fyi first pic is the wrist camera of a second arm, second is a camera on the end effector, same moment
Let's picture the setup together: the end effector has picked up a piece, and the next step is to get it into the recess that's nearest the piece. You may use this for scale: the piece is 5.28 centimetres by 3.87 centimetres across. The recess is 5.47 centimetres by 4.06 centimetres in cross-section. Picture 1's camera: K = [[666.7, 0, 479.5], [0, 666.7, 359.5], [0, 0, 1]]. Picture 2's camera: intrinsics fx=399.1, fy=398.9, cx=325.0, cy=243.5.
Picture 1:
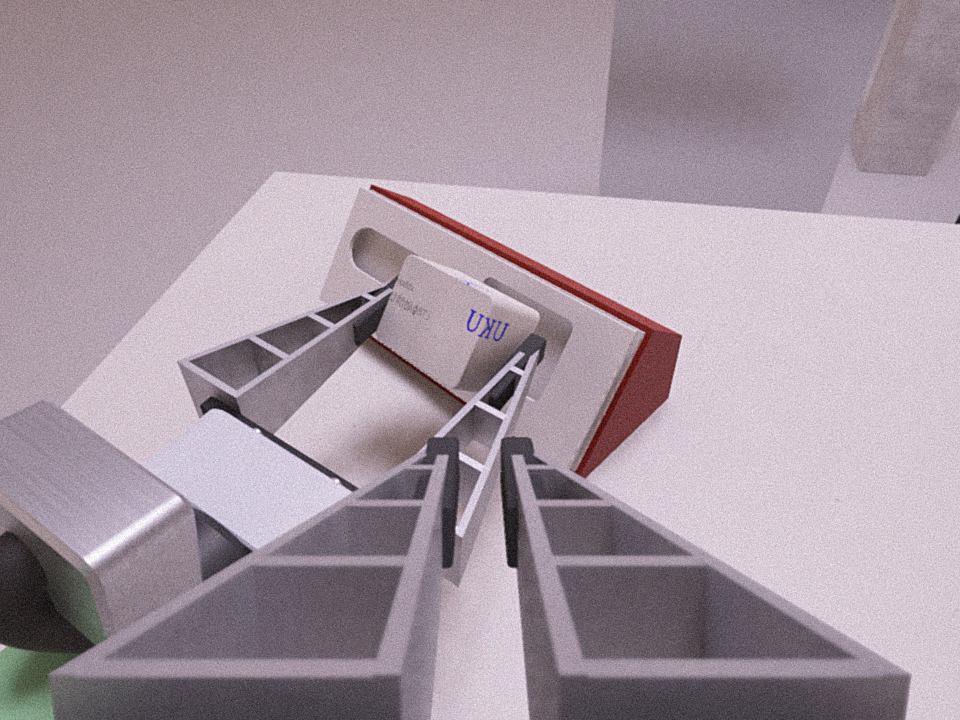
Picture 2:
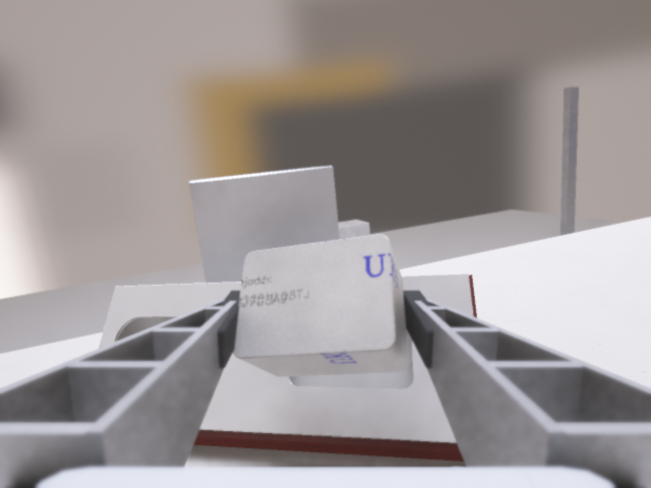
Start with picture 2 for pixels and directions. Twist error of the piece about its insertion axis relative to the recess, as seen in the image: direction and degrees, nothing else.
counterclockwise 2.3°
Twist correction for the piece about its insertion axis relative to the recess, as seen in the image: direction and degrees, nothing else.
clockwise 2.3°
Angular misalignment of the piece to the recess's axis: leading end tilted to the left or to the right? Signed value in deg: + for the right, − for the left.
4.8
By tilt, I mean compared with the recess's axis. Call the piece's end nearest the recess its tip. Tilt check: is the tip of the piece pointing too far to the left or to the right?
right
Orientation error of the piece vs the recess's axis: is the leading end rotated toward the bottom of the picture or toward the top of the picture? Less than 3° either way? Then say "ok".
Down
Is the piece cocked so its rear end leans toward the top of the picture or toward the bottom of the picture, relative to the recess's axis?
Up
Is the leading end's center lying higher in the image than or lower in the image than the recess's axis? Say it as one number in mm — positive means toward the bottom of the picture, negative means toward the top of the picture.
-1
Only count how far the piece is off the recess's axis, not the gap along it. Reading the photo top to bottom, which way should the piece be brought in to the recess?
Toward the bottom
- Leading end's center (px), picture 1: [479, 331]
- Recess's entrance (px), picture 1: [511, 337]
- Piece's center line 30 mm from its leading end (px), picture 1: [432, 319]
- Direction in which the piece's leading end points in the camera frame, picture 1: [0.61, 0.13, 0.78]
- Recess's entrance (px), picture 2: [349, 339]
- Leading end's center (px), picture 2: [337, 323]
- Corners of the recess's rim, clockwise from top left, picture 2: [294, 297], [409, 294], [414, 389], [287, 385]
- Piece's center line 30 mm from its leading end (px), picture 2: [312, 296]
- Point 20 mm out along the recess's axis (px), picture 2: [341, 329]
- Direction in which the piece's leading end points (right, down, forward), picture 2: [0.30, 0.46, 0.83]
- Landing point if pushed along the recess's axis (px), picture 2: [348, 337]
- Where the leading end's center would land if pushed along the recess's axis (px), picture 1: [511, 335]
